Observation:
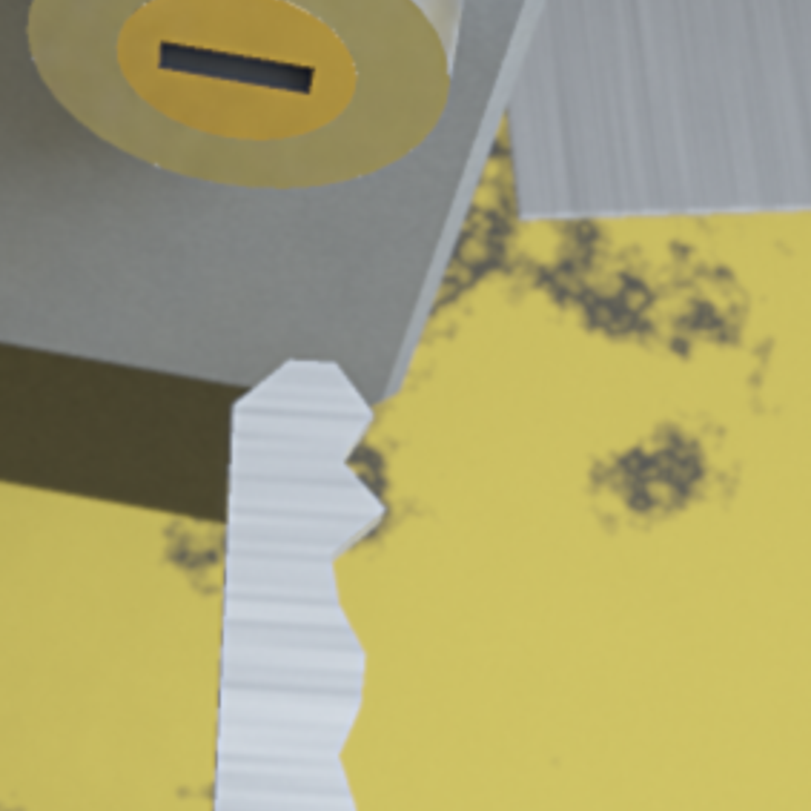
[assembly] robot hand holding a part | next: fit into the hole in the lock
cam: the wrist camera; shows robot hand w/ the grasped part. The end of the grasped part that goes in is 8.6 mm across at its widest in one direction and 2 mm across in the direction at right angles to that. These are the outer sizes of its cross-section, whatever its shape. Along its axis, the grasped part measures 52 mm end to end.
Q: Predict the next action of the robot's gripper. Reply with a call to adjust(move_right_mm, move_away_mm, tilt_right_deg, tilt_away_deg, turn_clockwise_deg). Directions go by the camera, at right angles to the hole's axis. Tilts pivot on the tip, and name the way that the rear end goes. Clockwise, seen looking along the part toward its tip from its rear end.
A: adjust(-7.6, 1.0, -7, 0, 0)
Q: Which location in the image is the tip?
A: (310,369)
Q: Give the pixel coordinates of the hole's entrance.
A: (235,67)
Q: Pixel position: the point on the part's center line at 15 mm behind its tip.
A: (301,617)
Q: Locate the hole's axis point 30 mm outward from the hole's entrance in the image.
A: (143,522)
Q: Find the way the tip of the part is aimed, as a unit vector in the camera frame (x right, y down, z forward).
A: [0.06, -0.96, 0.28]
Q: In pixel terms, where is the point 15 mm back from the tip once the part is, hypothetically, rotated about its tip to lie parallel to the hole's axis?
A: (265,614)
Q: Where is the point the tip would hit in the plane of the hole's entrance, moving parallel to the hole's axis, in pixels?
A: (363,79)
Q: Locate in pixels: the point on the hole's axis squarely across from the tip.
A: (177,353)
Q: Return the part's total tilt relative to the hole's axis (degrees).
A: 8
